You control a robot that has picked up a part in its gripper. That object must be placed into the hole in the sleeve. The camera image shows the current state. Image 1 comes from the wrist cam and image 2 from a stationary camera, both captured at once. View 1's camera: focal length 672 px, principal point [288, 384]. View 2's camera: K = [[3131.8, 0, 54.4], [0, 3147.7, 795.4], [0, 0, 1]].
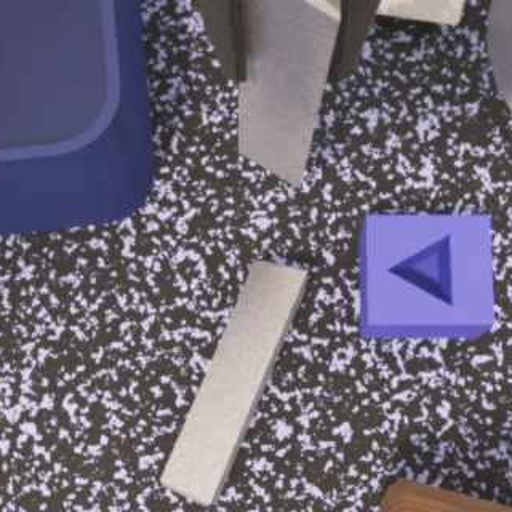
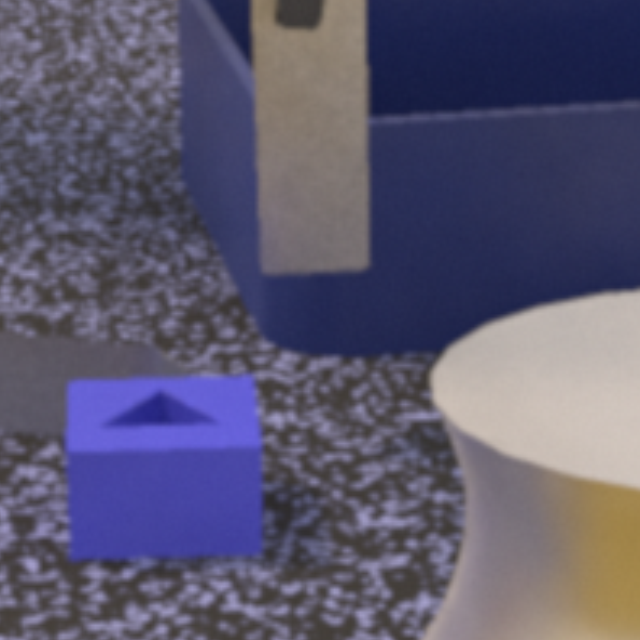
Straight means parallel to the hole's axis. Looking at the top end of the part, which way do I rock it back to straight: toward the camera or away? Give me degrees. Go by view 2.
Away from the camera, 4°
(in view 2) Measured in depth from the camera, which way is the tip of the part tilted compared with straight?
Away from the camera
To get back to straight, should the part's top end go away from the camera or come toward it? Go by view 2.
Away
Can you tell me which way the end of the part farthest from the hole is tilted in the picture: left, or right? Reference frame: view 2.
Left
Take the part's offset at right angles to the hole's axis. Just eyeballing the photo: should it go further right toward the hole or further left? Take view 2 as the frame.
It should go further left.
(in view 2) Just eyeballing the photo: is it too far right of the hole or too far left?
It's too far right.
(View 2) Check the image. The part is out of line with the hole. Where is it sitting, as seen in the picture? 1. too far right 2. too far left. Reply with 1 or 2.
1
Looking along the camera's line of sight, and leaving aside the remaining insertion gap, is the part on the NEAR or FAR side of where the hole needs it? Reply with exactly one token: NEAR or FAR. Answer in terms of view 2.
FAR
